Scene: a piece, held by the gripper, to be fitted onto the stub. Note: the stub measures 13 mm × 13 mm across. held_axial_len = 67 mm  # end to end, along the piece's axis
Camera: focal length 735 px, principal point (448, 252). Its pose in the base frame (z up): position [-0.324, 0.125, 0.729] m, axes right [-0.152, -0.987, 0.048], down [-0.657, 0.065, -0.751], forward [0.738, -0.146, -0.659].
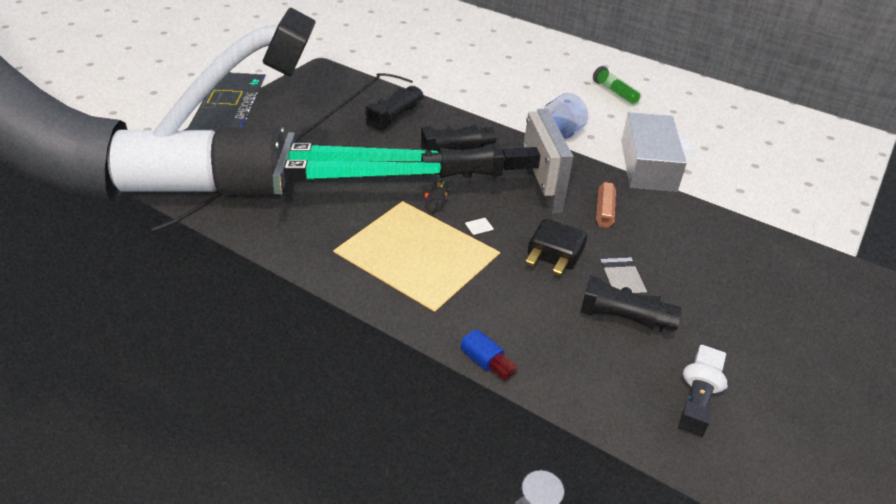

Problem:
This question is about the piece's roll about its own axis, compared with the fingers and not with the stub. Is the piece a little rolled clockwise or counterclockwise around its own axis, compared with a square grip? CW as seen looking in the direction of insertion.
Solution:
Clockwise

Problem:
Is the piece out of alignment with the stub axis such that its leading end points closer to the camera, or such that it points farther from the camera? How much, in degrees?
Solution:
0°

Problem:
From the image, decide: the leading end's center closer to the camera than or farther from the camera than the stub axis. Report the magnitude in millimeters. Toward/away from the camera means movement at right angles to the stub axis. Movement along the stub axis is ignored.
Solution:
Unclear from this view: probably between 6.0 mm closer and 8.0 mm farther. A closer look or another angle would help.

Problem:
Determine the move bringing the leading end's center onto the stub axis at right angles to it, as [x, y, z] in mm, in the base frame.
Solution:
[0.1, 0.0, -0.2]

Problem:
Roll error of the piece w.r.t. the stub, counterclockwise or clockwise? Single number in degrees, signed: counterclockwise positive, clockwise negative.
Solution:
0

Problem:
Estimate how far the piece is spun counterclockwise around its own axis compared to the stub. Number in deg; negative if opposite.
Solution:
0

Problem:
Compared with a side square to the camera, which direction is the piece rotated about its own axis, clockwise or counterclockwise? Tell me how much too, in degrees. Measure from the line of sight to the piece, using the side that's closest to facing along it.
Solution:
Clockwise, 35°

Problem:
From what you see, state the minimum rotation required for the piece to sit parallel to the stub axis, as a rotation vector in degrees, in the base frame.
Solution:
[0, 0, 0]

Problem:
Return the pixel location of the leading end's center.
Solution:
(500, 159)

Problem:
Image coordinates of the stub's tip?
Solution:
(503, 159)

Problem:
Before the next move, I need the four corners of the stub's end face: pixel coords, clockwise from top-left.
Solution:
(502, 148), (506, 157), (504, 170), (501, 161)

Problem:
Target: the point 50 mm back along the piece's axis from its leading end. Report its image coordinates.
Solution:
(442, 163)

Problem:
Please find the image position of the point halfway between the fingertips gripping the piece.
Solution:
(439, 161)

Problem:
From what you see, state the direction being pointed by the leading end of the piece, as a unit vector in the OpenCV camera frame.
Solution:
[0.98, -0.08, 0.16]

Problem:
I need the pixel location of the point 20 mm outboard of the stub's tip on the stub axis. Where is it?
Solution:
(480, 161)

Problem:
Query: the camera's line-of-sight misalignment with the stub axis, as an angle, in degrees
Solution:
76°

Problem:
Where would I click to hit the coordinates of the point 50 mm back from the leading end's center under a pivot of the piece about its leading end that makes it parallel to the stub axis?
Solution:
(442, 163)

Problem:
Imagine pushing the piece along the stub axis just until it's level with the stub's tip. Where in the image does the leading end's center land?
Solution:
(503, 159)

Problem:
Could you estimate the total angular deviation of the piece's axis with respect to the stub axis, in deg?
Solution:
0°
